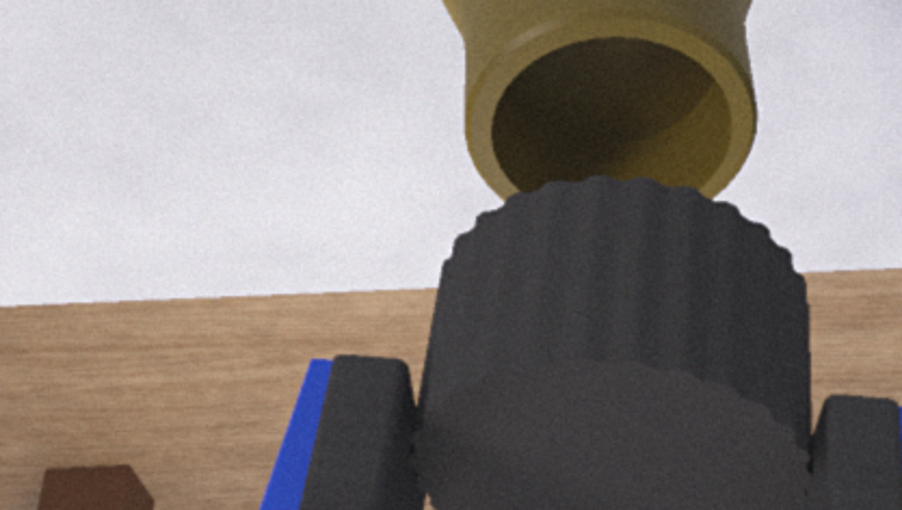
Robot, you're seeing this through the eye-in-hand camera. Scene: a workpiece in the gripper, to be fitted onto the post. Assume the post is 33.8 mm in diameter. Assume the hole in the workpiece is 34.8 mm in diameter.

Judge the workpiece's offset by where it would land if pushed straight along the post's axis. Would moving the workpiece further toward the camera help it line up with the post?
Yes
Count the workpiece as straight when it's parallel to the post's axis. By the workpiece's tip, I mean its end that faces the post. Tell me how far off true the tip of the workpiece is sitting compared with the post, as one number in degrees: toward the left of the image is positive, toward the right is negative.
-6.7°
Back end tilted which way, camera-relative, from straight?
Toward the camera.
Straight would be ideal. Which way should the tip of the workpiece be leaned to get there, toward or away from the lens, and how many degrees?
Toward the lens, 1.6°
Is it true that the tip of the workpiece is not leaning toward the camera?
Yes
